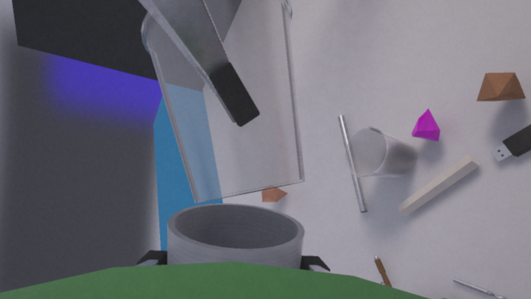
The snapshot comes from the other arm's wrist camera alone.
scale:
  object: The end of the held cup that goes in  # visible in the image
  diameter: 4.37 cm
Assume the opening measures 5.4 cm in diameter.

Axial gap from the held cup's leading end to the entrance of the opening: 16 mm
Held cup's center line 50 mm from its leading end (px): (224, 66)

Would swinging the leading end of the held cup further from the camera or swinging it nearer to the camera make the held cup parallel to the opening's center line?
Further

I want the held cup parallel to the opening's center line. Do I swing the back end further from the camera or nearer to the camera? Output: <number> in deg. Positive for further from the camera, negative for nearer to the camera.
-13

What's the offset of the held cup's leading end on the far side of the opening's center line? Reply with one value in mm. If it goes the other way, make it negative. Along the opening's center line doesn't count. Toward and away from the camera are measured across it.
-10

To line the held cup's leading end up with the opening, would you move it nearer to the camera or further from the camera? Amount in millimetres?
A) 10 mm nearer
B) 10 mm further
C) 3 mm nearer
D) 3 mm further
B
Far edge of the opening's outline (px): (238, 205)
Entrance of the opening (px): (236, 222)
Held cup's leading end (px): (249, 192)
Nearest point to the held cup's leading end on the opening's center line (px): (239, 186)

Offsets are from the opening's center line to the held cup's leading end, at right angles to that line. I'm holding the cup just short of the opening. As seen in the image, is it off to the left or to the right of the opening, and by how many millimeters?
To the right, 5 mm

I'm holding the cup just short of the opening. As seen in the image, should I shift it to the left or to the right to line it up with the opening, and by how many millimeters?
To the left, 5 mm

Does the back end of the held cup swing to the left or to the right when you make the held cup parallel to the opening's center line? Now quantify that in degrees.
Right, 16°

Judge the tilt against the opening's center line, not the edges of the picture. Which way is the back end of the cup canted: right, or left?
It's canted left.
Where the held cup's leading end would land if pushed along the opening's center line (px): (246, 231)
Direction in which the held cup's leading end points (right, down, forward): [0.20, 0.98, 0.02]
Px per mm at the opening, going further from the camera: 0.8
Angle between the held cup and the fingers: 25°
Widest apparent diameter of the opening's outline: 124 px
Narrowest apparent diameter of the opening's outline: 43 px
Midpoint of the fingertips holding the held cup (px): (242, 119)
